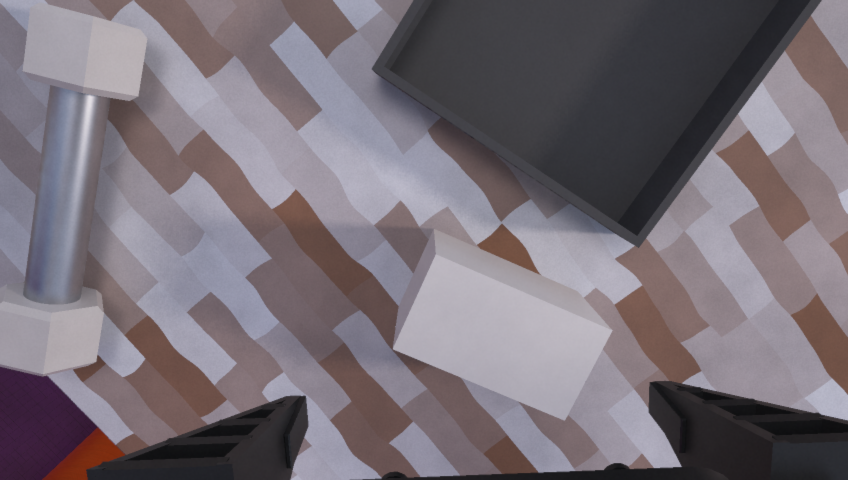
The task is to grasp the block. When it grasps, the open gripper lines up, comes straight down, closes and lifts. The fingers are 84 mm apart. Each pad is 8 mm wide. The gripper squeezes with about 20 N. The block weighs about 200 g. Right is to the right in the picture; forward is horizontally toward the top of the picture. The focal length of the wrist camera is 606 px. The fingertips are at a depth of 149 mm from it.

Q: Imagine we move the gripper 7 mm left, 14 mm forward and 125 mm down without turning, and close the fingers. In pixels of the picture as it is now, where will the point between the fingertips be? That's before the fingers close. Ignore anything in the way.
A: (437, 243)

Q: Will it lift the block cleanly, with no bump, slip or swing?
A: No
